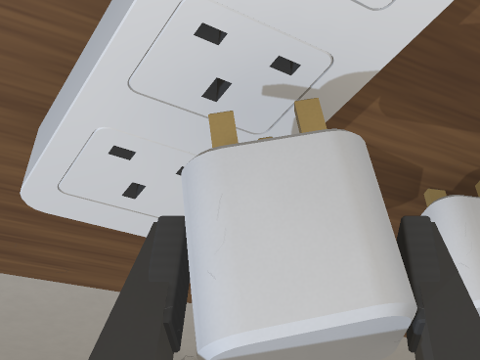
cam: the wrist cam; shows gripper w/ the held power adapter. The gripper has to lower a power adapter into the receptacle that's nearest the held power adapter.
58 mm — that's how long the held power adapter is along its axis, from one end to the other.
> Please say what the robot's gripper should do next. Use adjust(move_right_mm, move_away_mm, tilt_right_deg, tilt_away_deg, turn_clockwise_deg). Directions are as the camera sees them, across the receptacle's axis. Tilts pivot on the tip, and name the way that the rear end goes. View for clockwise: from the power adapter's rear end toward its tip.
adjust(-8.8, -12.9, -7, -6, 34)

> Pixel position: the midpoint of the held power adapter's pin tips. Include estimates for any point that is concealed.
x=264, y=129

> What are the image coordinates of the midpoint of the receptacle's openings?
x=230, y=73

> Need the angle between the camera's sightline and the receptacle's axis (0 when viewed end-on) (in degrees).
46

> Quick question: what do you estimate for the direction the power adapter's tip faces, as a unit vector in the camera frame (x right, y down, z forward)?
[-0.19, -0.76, 0.62]

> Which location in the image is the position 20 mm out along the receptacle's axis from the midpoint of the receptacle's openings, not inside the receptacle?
x=230, y=133

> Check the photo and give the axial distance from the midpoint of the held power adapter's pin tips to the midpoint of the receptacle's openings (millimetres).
8.8

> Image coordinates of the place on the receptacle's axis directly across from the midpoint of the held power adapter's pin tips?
x=230, y=98

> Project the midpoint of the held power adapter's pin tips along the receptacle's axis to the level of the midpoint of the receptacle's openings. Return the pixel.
x=263, y=104

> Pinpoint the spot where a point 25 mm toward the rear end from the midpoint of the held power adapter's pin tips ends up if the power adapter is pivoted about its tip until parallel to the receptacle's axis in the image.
x=268, y=211

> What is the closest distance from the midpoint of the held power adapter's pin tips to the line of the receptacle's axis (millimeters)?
15.6
